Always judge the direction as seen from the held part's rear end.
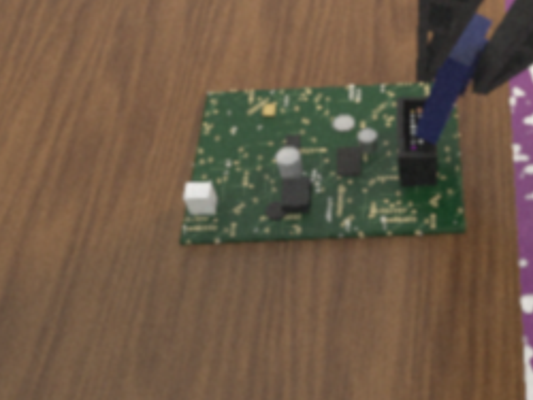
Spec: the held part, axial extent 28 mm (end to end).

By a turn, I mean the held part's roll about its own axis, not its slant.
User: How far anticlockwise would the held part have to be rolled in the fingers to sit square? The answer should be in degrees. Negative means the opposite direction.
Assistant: +21
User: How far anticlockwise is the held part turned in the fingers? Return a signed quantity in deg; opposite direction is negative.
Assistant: -21
